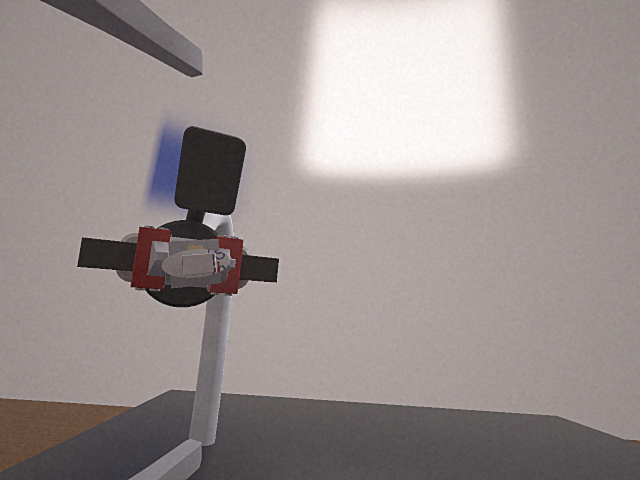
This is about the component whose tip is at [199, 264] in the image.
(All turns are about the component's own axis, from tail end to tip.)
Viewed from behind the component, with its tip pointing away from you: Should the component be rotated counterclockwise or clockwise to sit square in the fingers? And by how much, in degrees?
Counterclockwise, 11 deg
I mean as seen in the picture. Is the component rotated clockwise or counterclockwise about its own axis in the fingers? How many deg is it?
Counterclockwise, 11 deg
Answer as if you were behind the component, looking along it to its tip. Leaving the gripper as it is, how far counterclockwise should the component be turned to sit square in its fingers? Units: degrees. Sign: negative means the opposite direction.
11
